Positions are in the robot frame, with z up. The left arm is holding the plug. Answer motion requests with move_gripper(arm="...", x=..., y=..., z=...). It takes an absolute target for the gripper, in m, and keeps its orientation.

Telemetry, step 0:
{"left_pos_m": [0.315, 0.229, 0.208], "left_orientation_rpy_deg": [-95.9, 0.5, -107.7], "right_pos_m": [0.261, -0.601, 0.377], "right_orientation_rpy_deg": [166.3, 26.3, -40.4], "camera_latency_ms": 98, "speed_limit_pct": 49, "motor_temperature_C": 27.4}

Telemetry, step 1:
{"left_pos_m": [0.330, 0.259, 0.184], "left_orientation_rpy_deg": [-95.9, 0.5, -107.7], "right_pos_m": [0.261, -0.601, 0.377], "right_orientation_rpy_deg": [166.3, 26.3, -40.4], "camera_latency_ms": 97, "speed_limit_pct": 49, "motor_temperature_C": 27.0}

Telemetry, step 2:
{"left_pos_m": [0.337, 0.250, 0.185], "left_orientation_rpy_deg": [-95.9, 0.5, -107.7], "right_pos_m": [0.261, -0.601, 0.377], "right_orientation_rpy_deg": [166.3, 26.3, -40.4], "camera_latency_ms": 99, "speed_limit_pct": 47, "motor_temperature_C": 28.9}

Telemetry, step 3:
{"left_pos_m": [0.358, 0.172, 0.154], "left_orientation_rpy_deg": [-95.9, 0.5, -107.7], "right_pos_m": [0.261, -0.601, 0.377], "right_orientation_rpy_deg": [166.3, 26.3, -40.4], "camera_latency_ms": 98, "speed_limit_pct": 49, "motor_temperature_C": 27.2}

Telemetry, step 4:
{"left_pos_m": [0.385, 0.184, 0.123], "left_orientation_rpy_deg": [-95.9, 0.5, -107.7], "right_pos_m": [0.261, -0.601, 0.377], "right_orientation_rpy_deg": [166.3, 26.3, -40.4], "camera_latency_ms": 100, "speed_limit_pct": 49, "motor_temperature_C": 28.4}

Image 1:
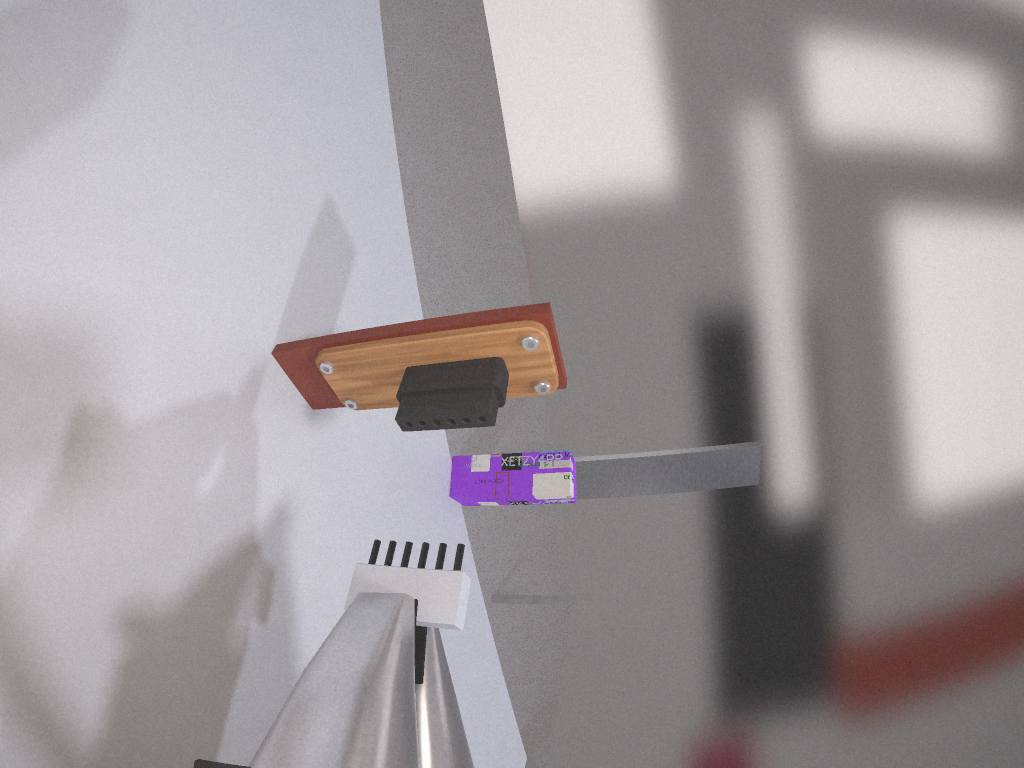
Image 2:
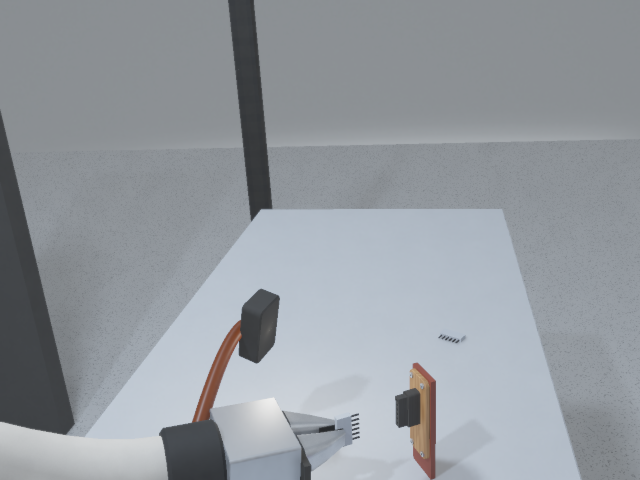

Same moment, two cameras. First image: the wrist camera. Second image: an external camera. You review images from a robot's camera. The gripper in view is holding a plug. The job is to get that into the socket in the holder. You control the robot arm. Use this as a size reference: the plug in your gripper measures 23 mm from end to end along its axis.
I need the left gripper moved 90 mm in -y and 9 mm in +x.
move_gripper(arm="left", x=0.394, y=0.094, z=0.123)
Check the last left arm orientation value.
[-95.9, 0.5, -107.7]
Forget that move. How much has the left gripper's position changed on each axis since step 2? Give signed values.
[0.048, -0.066, -0.062]
